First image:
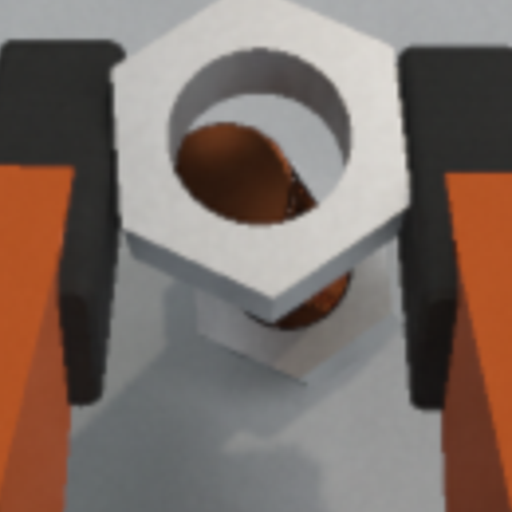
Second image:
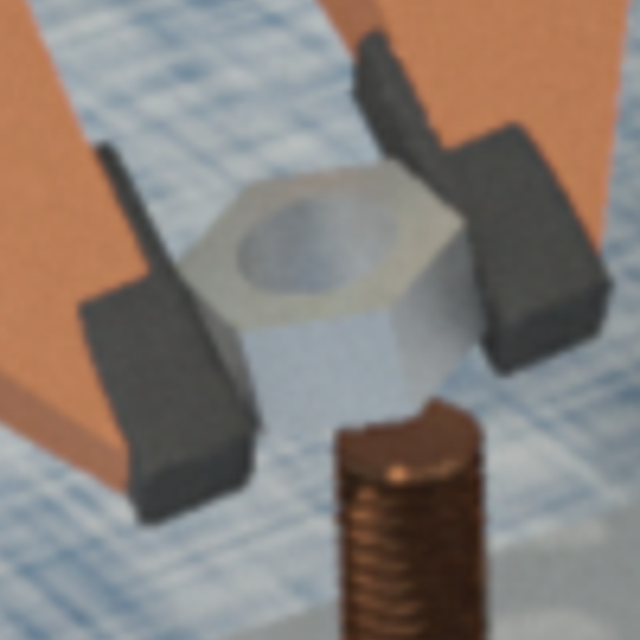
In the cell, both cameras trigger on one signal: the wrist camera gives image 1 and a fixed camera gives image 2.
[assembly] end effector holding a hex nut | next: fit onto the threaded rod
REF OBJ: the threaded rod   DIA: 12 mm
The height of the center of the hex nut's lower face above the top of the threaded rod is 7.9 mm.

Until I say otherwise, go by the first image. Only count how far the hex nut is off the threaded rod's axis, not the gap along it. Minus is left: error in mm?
4.6 mm
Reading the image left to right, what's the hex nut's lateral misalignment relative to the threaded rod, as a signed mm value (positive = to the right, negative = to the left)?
+4.6 mm
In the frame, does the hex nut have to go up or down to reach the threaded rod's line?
It has to go up in the frame.
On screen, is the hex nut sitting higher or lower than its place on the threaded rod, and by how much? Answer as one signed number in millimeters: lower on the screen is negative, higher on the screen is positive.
-0.8 mm
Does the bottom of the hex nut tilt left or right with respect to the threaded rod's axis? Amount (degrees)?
Left, 11°
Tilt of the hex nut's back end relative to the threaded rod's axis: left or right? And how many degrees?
Right, 11°
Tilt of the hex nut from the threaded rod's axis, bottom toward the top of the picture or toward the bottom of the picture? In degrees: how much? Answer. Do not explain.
Down, 1°
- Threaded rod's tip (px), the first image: [220, 191]
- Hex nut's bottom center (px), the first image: [259, 174]
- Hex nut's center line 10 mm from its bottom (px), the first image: [259, 136]
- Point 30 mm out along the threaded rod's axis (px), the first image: [117, 79]
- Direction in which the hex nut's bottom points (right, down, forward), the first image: [-0.01, 0.30, 0.95]
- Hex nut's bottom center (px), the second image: [345, 352]
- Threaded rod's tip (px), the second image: [408, 432]
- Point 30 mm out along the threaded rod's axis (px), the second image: [396, 87]
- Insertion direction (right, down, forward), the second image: [0.01, 0.89, 0.45]
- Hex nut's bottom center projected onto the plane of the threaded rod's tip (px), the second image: [348, 441]
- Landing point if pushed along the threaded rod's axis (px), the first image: [277, 199]
